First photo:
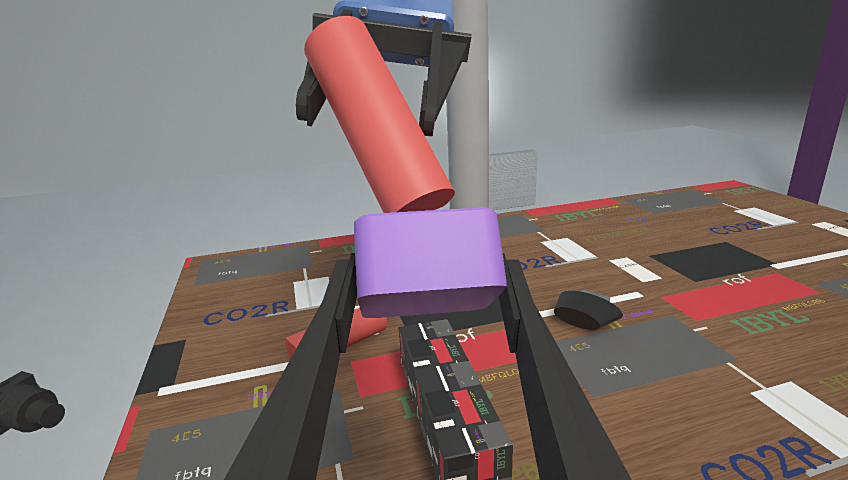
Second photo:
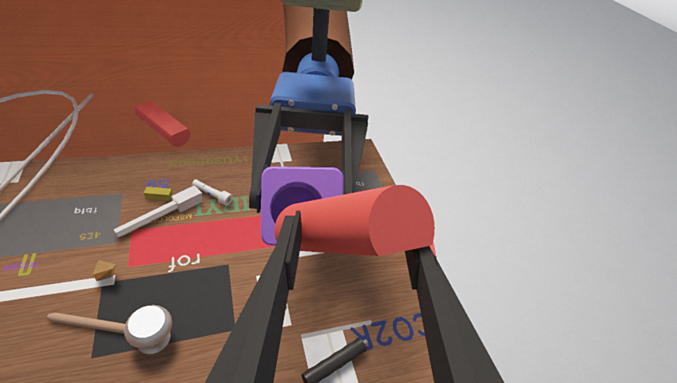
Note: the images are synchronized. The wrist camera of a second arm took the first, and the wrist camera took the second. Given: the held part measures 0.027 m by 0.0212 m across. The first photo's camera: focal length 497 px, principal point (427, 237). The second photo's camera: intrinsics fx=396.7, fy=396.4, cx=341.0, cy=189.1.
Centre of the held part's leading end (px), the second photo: (300, 230)
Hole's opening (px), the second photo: (297, 208)
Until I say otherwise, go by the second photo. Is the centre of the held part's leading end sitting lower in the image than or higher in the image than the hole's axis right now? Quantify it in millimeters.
11.7 mm lower
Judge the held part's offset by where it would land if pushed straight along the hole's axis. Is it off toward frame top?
No
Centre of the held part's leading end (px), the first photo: (422, 208)
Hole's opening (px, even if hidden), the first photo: (430, 232)
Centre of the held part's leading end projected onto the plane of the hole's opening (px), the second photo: (299, 230)
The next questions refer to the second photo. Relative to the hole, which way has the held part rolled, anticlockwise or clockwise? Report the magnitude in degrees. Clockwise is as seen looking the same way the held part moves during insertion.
7° anticlockwise
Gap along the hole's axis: 13.6 mm
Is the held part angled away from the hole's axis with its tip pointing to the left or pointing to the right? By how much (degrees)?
21° left
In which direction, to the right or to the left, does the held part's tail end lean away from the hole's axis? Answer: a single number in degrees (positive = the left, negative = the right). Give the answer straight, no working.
-21
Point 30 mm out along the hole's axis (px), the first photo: (422, 153)
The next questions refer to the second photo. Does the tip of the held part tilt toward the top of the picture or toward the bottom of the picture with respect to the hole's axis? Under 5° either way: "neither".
neither
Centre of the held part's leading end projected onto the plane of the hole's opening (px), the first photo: (425, 243)
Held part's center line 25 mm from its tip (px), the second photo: (324, 229)
